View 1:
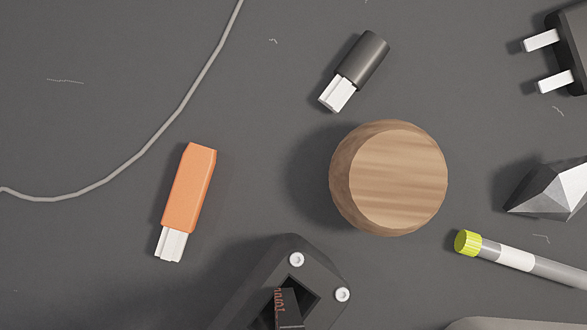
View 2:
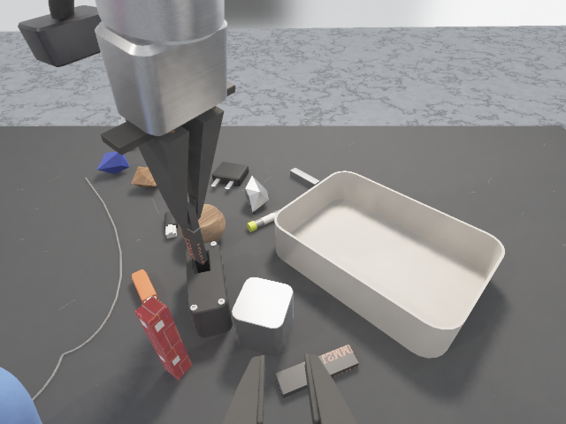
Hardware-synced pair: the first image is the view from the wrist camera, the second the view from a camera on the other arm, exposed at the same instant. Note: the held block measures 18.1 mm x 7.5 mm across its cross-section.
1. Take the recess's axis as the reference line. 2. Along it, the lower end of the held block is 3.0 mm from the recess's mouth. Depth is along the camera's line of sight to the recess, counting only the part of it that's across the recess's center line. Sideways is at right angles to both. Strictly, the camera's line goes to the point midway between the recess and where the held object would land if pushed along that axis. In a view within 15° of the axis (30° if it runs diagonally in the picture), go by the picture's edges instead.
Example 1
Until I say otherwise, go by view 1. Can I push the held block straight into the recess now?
Not yet. Roll the held block 39.6 degrees clockwise, as seen from its rear end. Then guide it straight in.
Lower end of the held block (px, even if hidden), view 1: (283, 309)
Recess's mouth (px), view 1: (284, 312)
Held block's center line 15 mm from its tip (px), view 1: (286, 322)
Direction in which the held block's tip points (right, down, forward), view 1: [-0.08, 0.00, 1.00]
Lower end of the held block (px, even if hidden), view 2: (198, 258)
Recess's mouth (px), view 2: (201, 261)
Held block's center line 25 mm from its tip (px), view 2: (194, 241)
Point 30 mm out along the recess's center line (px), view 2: (195, 240)
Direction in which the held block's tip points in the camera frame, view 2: [0.02, 0.76, 0.65]
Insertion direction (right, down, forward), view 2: [0.02, 0.76, 0.65]
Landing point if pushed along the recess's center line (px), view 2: (199, 260)
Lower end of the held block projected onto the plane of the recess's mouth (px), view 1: (283, 307)
